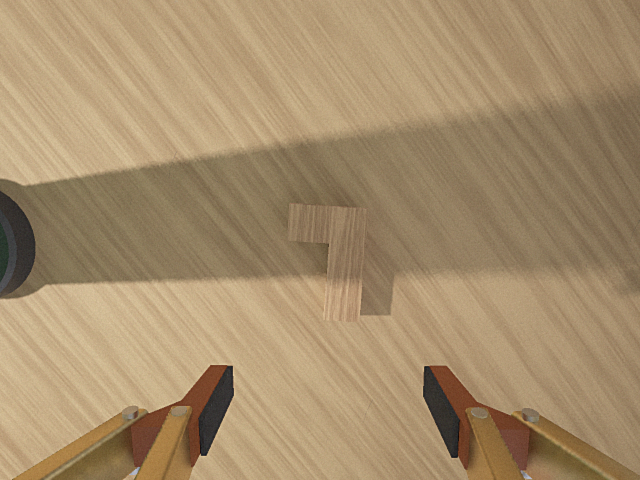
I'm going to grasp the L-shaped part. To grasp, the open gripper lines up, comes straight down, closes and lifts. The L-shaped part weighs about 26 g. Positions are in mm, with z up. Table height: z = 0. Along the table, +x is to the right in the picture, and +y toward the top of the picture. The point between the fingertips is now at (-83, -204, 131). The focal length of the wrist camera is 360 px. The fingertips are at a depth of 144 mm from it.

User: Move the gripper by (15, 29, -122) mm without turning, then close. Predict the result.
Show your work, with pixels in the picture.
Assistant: Open fingertips: (296, 254) and (401, 254)
Their height above the table: 9 mm
Way in: clear.
The fingers overlap it by 6 mm from their tips.
Width at the pads: 26 mm
Once gripped, the pads press on it head-on.
Weight: about 26 g
Center of mass: (335, 252), 7 mm horizontally from the middle of where it's gripped
The pads can hold that.
Answer: It's held firmly, and lifts cleanly.

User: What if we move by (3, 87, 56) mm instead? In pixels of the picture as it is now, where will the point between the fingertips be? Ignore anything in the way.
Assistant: (344, 136)

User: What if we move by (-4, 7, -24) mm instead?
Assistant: (318, 339)

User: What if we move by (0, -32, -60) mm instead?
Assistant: (327, 377)

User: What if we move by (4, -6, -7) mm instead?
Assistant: (336, 384)
